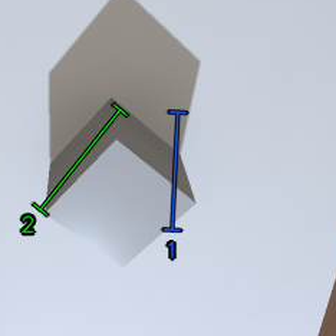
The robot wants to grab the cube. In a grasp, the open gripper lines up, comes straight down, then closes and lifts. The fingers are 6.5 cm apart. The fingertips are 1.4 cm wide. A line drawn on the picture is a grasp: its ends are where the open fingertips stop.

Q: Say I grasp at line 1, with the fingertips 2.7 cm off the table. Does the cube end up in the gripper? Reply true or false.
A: false
